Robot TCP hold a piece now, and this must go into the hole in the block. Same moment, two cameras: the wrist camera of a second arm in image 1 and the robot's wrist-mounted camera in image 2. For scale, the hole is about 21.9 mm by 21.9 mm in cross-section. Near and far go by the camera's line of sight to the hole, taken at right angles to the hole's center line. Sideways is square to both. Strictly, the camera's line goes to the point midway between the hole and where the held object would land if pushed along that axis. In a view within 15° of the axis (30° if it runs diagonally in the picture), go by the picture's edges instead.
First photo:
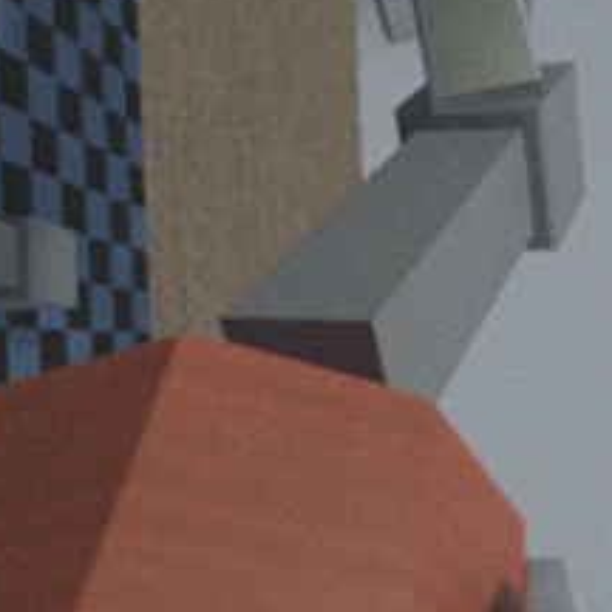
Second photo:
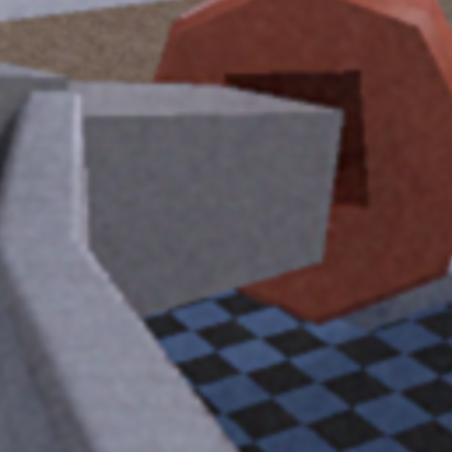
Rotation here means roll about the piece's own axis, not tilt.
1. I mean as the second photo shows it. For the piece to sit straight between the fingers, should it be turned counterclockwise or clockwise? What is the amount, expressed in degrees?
counterclockwise, 10 degrees
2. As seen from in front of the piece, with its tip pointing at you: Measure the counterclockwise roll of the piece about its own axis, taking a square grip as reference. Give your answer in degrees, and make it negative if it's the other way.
+10
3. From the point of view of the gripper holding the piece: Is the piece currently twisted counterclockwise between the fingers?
no
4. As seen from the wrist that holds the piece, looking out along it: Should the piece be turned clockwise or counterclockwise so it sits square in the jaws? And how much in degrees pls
counterclockwise, 10 degrees
